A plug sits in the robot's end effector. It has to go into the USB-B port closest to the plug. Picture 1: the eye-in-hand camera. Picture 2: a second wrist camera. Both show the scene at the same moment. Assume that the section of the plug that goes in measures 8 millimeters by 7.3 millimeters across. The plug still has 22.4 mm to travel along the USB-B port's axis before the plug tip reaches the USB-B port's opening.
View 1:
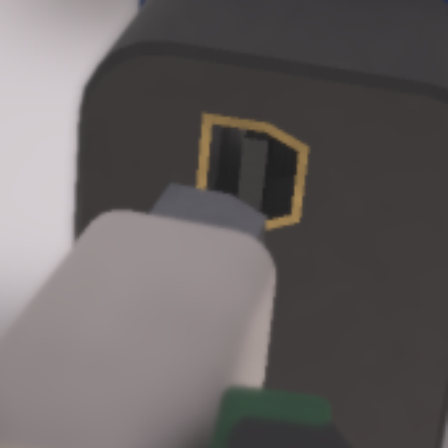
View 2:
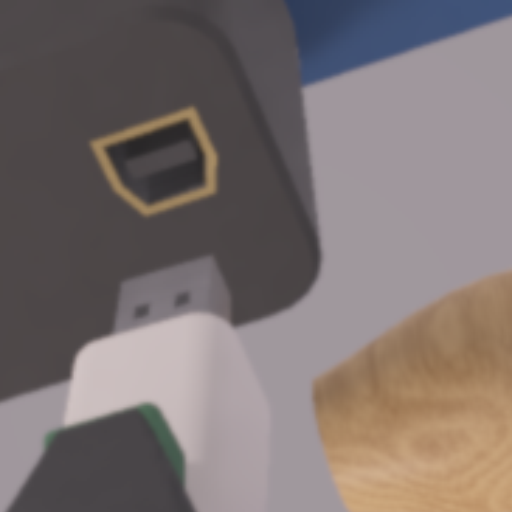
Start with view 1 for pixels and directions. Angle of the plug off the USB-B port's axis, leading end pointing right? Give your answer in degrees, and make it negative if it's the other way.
5
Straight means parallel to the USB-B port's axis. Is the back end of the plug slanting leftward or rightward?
It slants leftward.
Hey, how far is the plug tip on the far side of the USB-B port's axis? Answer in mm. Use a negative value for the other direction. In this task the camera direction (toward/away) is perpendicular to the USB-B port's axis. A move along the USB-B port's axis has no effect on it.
-1.9
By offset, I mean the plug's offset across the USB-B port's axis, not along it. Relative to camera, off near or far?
Near
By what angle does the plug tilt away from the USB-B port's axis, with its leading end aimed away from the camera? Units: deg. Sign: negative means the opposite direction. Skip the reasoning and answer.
-4
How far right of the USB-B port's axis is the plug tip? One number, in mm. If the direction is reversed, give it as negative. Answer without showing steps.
-1.2
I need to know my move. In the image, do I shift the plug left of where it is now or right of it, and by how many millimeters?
Right of it, 1.2 mm
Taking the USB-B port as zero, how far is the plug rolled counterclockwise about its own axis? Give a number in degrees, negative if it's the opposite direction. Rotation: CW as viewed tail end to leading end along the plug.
0
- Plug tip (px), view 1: (216, 241)
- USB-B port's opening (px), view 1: (251, 176)
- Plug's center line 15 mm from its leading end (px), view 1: (166, 327)
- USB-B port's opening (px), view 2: (161, 164)
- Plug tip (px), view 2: (183, 301)
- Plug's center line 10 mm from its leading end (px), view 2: (175, 371)
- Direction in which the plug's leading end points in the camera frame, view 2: [0.04, -0.59, 0.81]
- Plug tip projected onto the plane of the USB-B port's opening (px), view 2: (178, 150)
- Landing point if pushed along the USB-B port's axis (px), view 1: (243, 152)
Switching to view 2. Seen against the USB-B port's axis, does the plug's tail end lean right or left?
Left
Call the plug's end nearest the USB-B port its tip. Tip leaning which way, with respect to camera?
Away from the camera.
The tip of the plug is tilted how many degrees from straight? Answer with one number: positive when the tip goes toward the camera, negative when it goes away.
-5°
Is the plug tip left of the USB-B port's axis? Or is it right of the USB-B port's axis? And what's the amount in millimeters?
1.7 mm right
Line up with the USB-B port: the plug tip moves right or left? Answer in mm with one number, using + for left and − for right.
1.7
